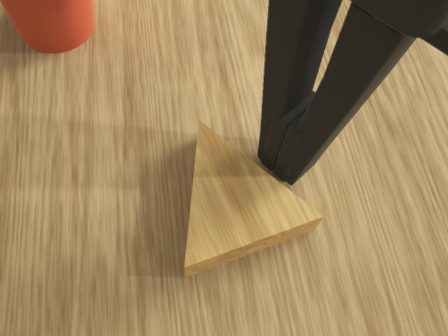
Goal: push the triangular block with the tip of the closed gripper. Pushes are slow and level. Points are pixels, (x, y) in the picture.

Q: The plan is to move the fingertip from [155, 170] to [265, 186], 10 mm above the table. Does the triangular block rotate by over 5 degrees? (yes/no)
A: yes
